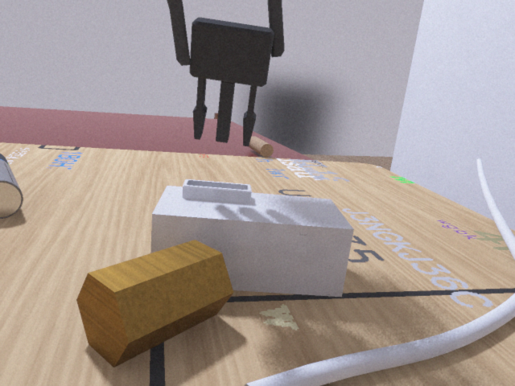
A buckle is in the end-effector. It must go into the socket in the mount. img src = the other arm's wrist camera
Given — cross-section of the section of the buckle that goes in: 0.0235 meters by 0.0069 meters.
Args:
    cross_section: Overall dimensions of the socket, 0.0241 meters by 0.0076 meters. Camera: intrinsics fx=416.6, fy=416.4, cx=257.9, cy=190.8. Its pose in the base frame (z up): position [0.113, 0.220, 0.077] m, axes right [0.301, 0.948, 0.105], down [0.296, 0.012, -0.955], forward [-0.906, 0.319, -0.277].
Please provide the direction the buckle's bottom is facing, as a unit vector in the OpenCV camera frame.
[-0.14, 0.84, 0.52]
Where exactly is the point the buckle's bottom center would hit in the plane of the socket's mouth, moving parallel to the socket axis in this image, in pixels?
[218, 183]
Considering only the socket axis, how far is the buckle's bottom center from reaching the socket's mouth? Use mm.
18.1 mm
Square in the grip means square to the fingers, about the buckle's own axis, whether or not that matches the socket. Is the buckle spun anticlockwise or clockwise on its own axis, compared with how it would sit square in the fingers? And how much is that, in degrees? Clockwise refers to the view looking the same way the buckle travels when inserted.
clockwise, 15 degrees
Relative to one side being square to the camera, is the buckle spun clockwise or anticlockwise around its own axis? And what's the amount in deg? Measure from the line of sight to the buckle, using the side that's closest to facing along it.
clockwise, 4 degrees
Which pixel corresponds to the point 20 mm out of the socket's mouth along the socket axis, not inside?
[221, 134]
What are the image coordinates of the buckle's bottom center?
[222, 139]
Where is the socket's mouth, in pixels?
[217, 184]
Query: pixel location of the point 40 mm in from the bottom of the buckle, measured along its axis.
[233, 32]
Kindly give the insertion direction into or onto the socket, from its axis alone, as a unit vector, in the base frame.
[0.00, 0.00, -1.00]
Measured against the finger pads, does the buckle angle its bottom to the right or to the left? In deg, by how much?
left, 10 degrees
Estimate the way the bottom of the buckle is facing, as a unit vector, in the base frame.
[-0.26, 0.05, -0.96]
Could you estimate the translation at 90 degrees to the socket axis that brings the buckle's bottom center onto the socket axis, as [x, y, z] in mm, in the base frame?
[1.9, -0.8, 0.0]
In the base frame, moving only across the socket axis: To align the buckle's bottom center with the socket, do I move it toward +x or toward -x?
+x
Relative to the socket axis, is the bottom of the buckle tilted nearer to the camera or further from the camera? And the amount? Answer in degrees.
further, 15 degrees
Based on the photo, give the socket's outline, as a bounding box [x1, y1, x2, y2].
[186, 179, 248, 190]
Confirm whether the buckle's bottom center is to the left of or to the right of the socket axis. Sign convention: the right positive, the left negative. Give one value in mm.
0.3
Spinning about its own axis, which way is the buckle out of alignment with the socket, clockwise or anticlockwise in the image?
It's out clockwise.
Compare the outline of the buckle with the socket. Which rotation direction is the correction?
Counterclockwise
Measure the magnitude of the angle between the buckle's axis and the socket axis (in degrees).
15 degrees
